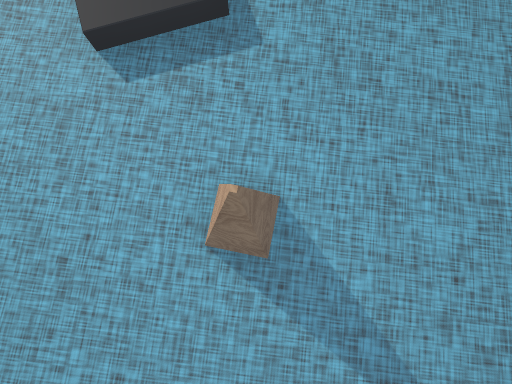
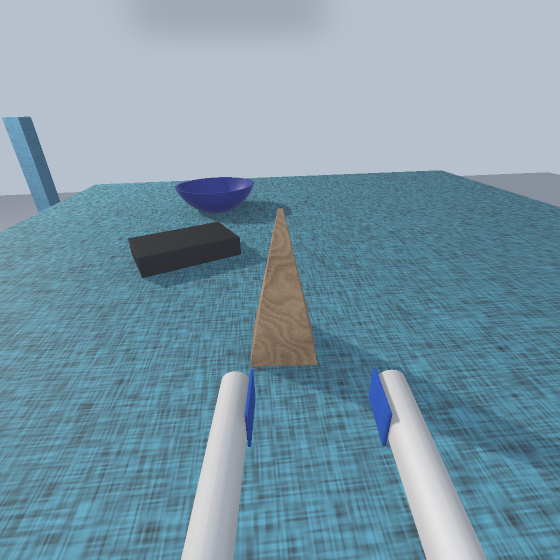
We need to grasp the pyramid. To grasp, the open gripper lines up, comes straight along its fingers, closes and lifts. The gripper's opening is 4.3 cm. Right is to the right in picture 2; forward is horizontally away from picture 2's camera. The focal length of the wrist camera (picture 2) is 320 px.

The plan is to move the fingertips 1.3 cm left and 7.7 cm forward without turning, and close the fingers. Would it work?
No

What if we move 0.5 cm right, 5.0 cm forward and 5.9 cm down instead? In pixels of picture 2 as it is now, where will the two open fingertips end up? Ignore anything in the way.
[273, 393] and [346, 392]

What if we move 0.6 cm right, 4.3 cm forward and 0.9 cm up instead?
[273, 302] and [363, 301]

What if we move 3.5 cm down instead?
[259, 443] and [361, 442]

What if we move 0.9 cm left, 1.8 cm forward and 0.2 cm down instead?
[235, 355] and [337, 354]
